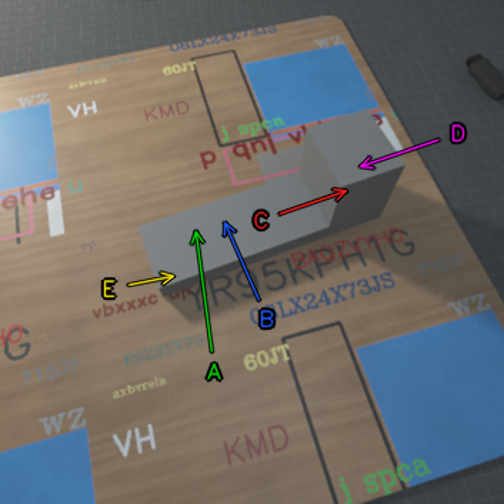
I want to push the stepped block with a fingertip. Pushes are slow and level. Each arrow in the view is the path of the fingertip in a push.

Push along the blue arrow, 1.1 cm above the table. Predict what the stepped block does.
It slides, and turns clockwise by about 25° (seen from above).
